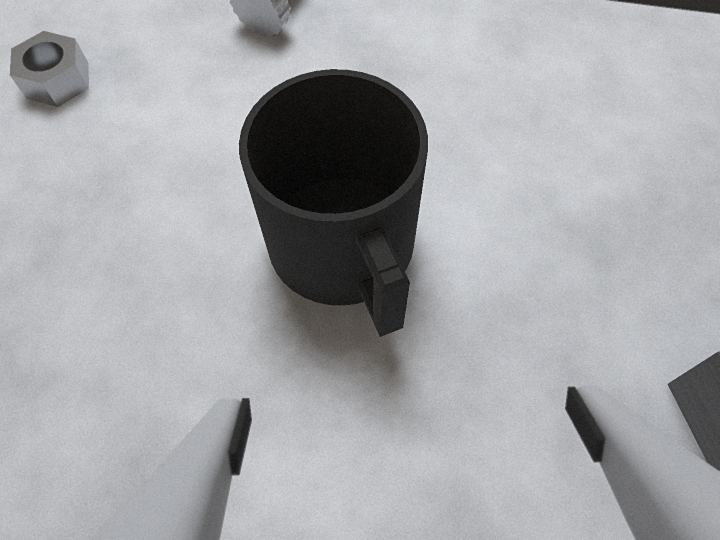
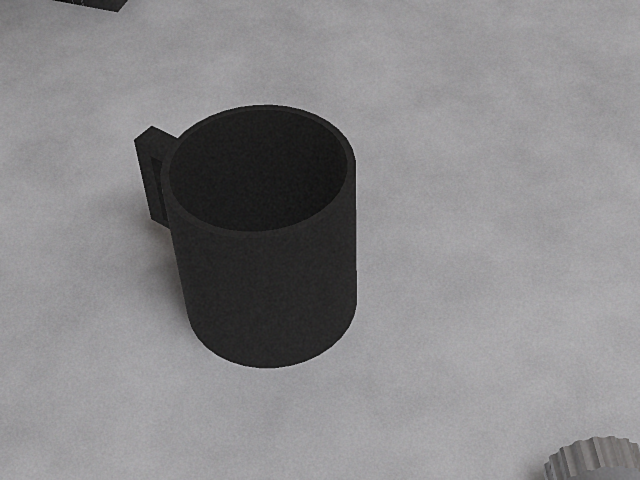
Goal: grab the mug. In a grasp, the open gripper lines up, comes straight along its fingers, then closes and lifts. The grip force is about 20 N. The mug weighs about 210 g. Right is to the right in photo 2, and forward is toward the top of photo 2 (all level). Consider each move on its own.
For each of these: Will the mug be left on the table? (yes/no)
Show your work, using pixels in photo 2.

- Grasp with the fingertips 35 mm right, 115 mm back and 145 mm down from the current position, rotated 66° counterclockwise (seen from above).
Open fingertips: [144, 238] and [151, 347]
Their height above the table: 23 mm
Way in: clear.
Between the pads: nothing. They close 18 mm short of it.
Answer: yes

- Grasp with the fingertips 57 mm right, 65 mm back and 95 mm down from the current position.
Open fingertips: [127, 160] and [254, 104]
Their height above the table: 73 mm
Way in: clear.
The fingers overlap it by 4 mm from their tips.
They meet a corner or a slope.
That's too steep for friction to hold.
Answer: yes

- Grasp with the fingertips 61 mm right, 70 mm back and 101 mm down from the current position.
Open fingertips: [136, 177] and [263, 120]
Their height above the table: 67 mm
Way in: clear.
The fingers overlap it by 12 mm from their tips.
Width at the pads: 13 mm
Once gripped, the pads press on it head-on.
Weight: about 210 g
Center of mass: [256, 242]
The pads can hold that.
Answer: no

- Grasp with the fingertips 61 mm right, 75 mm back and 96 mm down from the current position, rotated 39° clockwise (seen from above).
Open fingertips: [125, 144] and [271, 149]
Their height above the table: 72 mm
Way in: a finger hits the mug at [274, 105].
Answer: yes

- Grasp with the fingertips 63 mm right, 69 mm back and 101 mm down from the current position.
Open fingertips: [139, 176] and [266, 119]
Their height above the table: 67 mm
Way in: clear.
The fingers overlap it by 12 mm from their tips.
Width at the pads: 23 mm
Once gripped, the pads press on it head-on.
Weight: about 210 g
Center of mass: [256, 242]
The pads can hold that.
Answer: no
